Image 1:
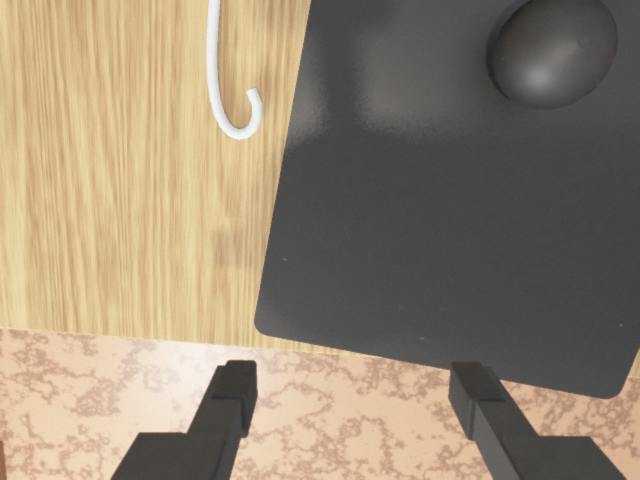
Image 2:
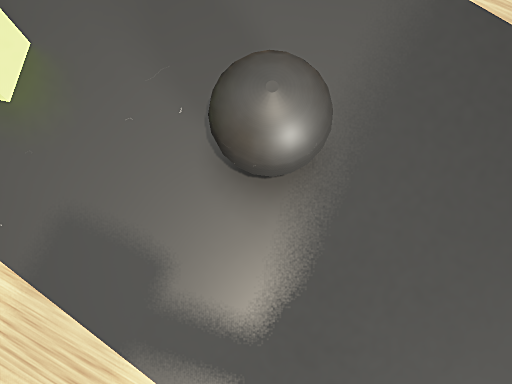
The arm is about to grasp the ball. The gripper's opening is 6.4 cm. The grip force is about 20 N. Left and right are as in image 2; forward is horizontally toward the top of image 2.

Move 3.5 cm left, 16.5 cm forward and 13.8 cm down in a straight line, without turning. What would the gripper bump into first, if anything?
The ball
